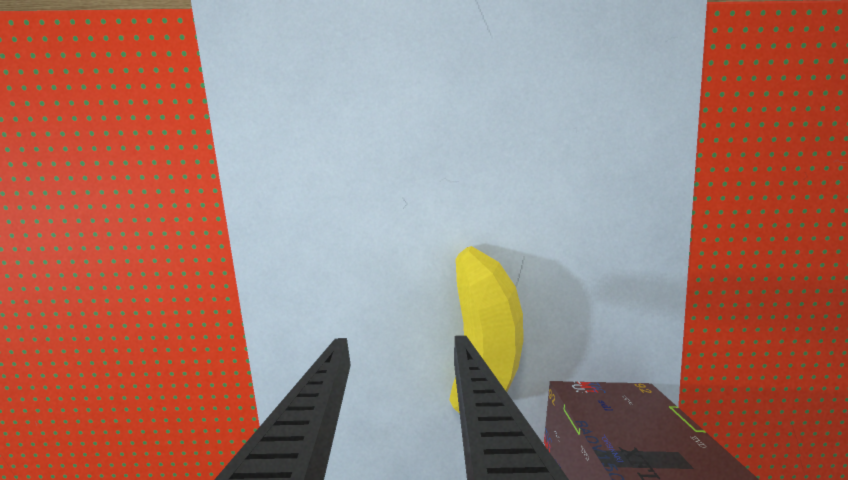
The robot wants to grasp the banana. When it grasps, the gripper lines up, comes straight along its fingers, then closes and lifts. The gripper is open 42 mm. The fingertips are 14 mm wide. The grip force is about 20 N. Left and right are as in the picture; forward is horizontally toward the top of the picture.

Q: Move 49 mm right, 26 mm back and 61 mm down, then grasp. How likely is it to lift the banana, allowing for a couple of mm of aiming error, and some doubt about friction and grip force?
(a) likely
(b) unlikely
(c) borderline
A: c

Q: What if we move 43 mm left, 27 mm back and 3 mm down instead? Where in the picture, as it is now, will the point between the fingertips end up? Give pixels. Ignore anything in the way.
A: (300, 407)

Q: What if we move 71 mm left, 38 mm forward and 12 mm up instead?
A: (192, 266)

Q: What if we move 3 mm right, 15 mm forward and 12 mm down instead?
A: (410, 304)

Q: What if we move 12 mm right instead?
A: (430, 350)

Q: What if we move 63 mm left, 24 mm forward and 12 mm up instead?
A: (220, 303)

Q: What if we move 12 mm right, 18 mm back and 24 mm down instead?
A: (429, 362)

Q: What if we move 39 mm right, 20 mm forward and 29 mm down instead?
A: (487, 280)

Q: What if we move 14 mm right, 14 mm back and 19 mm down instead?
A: (434, 358)
